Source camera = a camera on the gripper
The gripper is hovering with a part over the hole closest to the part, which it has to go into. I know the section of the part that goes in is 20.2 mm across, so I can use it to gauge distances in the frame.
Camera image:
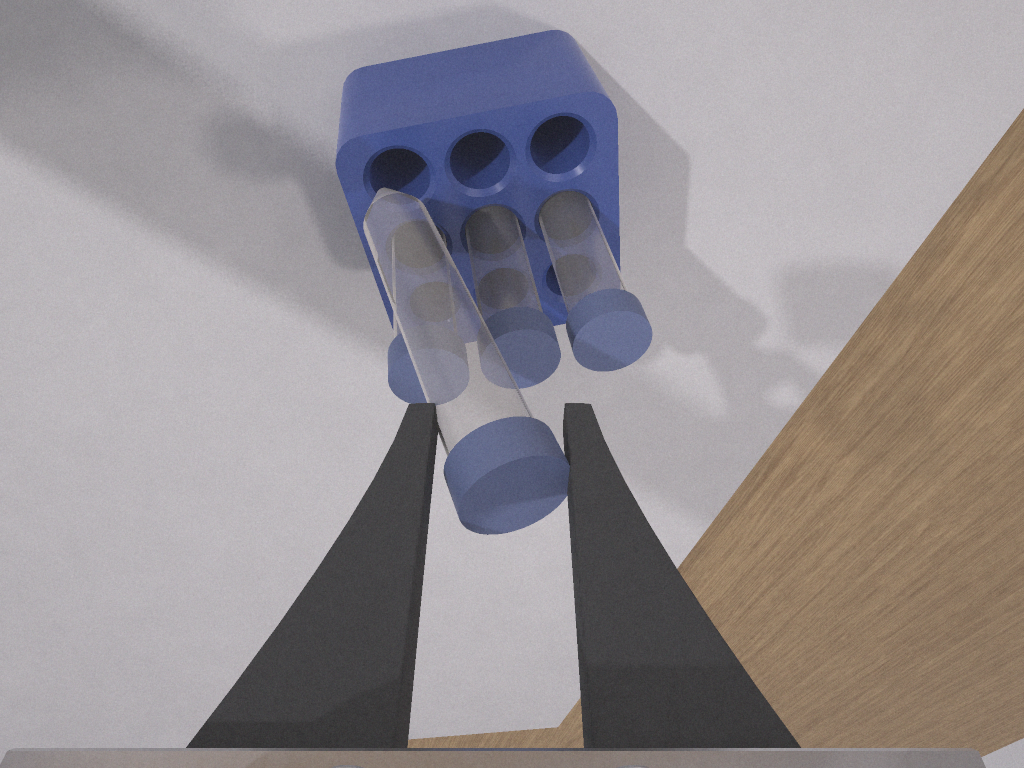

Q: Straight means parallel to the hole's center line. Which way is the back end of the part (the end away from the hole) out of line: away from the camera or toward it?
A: Toward it

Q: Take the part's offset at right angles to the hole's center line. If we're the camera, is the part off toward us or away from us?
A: toward us

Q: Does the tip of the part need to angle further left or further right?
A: Further right

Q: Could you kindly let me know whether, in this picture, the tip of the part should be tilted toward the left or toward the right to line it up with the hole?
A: The tip should be tilted toward the right.

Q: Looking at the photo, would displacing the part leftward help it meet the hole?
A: No

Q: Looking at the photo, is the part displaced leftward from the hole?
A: Yes

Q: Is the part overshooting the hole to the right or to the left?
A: left
